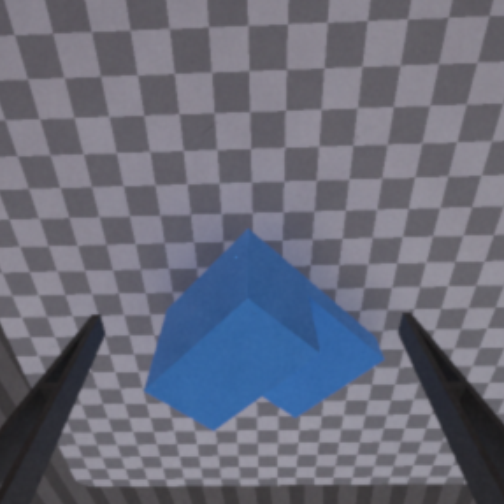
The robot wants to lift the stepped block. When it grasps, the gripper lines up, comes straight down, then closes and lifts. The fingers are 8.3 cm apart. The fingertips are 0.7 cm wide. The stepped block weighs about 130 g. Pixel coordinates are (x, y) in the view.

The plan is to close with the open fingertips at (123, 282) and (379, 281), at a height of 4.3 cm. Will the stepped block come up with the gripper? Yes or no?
No
